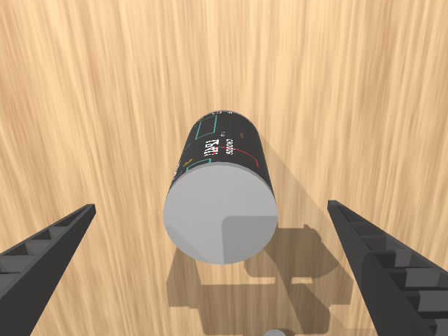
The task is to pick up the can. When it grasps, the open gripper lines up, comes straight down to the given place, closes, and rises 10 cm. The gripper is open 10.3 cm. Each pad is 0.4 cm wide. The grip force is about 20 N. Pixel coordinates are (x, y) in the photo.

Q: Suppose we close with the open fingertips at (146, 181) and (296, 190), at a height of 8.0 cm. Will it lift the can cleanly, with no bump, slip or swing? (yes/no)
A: yes
